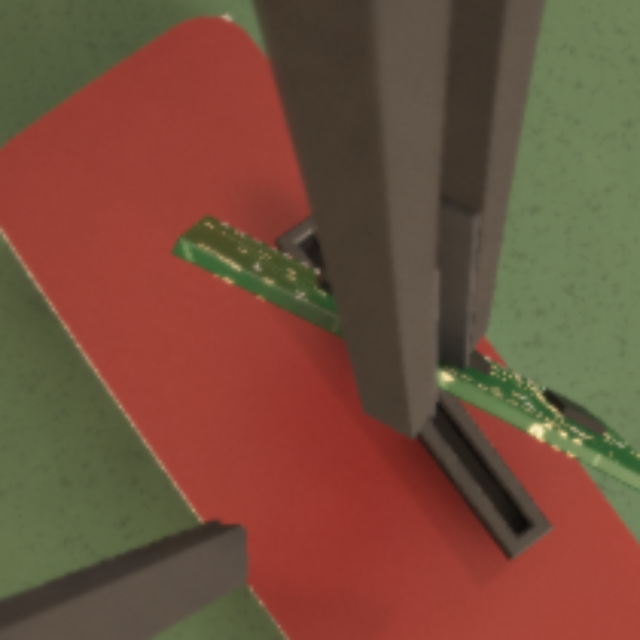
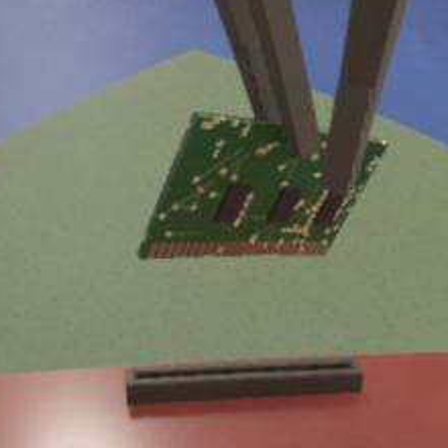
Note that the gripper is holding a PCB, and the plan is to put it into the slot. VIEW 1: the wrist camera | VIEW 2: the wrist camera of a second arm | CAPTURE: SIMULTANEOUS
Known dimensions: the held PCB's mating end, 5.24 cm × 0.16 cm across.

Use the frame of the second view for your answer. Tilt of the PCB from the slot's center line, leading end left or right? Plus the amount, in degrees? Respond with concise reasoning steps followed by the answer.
Leading end at [239, 254]
20 mm back along its center line: [277, 179]
If it were straight, that would be at [242, 168]
The difference has a component of 35.0 px right
At about 4.87 px/mm, that's 35.0 / 4.87 = 7.2 mm
Its rear end leans asin(7.2 / 20) = 21° that way, so its leading end points left
Final answer: 21° left

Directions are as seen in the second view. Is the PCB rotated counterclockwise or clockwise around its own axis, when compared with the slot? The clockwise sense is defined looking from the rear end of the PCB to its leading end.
counterclockwise

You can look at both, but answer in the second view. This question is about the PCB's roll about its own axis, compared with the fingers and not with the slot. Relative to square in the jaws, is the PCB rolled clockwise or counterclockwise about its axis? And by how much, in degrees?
13° counterclockwise

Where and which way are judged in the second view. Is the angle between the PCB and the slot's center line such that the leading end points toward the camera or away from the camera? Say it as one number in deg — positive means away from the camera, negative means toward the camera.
7

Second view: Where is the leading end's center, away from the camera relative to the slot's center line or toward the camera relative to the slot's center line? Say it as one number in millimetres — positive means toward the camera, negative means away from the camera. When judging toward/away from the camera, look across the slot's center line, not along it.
1.2

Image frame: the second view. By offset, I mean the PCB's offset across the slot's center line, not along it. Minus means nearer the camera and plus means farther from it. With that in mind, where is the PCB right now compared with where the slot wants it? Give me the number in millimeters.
-1.2 mm
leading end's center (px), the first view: [406, 322]
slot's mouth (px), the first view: [412, 380]
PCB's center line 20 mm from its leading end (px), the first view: [426, 354]
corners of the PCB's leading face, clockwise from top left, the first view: [212, 216], [593, 413], [586, 425], [206, 229]
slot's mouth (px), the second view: [245, 369]
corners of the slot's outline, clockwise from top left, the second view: [134, 372], [349, 361], [352, 367], [135, 378]
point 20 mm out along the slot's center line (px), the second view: [248, 296]
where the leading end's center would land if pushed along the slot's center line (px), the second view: [235, 371]
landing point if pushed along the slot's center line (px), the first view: [398, 370]

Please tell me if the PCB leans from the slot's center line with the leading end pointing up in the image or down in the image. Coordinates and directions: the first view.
up

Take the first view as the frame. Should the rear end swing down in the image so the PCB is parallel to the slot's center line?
no
